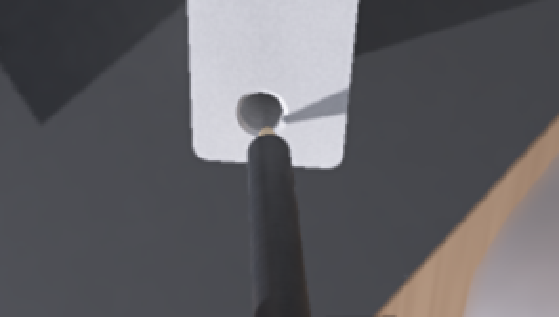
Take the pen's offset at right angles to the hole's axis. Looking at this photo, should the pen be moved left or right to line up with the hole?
It should be moved left.

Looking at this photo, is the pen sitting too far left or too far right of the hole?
It's sitting too far right.

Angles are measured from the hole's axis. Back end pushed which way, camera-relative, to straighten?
Away from the camera.

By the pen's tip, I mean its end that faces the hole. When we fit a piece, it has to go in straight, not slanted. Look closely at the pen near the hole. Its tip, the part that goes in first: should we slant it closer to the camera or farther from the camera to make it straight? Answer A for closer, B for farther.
A

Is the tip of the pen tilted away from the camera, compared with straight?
Yes

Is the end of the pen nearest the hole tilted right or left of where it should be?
left

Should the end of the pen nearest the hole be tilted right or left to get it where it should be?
right

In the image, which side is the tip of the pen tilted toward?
Left

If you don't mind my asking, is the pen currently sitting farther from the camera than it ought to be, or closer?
farther

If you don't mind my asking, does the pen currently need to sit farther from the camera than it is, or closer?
closer

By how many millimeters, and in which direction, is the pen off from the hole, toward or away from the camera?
2.4 mm away from the camera
